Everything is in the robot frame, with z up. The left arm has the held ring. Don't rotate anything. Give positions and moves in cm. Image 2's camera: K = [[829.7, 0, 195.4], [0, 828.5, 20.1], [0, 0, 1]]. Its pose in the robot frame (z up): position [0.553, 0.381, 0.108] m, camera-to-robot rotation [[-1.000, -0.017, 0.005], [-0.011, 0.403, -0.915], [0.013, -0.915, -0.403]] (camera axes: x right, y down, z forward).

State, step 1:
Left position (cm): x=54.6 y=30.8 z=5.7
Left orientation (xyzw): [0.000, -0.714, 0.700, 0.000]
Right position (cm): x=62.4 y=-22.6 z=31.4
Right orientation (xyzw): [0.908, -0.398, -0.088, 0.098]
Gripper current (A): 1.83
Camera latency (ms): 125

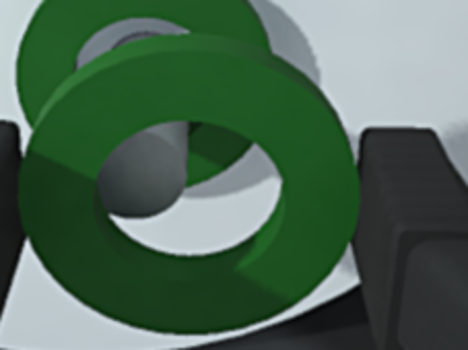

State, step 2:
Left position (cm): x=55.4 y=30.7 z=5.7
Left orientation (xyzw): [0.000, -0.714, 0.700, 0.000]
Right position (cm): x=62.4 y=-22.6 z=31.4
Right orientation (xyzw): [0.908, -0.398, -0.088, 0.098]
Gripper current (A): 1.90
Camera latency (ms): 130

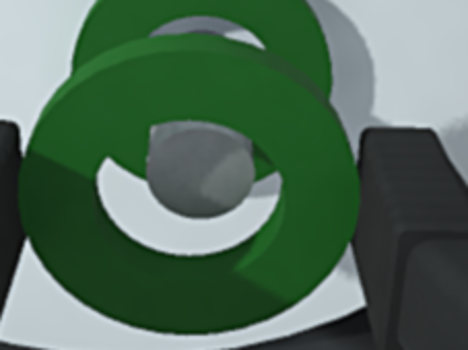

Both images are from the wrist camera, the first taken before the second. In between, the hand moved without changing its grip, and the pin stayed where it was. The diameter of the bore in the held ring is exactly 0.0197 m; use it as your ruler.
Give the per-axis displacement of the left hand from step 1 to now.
x=0.8 y=-0.1 z=0.0
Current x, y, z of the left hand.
x=55.4 y=30.7 z=5.7
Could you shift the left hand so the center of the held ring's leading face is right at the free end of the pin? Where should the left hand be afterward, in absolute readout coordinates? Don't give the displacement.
x=55.3 y=30.5 z=5.6
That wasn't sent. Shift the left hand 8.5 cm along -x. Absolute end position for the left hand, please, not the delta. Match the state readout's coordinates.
x=46.9 y=30.7 z=5.7
